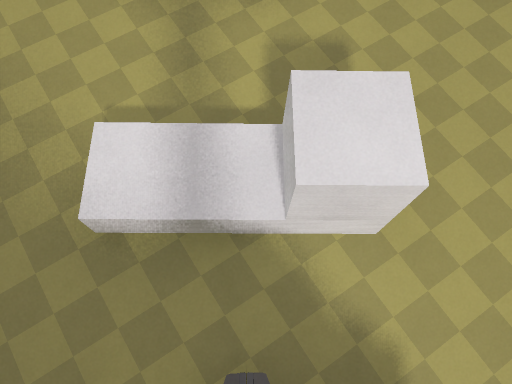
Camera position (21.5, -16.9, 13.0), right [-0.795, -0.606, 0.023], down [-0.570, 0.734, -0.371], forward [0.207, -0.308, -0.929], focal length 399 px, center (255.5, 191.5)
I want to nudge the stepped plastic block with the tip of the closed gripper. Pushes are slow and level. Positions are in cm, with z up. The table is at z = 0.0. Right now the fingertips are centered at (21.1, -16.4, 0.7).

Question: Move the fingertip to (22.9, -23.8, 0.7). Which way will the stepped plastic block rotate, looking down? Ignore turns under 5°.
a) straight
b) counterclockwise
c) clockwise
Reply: b

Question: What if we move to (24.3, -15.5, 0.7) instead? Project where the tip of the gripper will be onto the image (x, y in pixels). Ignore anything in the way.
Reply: (140, 330)
